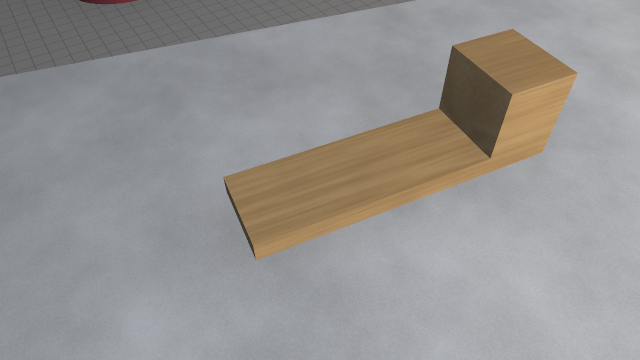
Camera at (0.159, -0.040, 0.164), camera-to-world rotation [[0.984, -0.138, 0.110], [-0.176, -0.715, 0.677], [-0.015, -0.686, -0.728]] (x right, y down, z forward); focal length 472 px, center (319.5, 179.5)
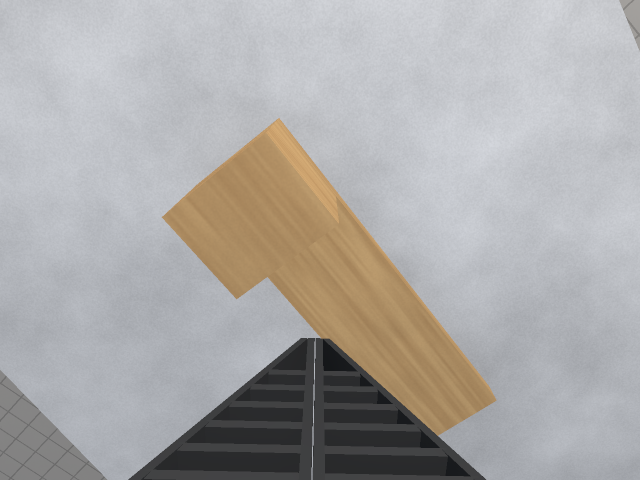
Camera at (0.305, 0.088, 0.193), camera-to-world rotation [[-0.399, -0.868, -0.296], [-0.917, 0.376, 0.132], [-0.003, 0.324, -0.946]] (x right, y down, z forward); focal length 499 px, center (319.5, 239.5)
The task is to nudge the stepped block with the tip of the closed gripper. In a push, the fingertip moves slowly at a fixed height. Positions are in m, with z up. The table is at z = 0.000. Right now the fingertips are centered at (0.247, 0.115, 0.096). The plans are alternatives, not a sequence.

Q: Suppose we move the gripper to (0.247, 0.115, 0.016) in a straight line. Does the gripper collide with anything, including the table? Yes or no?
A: Yes

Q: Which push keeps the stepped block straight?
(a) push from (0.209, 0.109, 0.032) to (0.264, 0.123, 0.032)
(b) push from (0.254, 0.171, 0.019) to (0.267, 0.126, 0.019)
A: (a)

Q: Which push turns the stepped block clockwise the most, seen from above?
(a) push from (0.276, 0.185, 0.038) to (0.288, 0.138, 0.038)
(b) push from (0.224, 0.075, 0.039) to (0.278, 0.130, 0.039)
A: (a)

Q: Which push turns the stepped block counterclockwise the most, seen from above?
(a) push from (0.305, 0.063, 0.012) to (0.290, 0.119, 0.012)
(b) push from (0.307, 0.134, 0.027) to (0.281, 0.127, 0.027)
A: (a)

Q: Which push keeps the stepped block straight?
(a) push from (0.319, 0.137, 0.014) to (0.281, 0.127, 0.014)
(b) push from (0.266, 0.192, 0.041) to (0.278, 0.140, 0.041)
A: (a)

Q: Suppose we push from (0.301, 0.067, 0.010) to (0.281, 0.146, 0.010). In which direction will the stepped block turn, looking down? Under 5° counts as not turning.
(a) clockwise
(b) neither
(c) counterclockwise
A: c
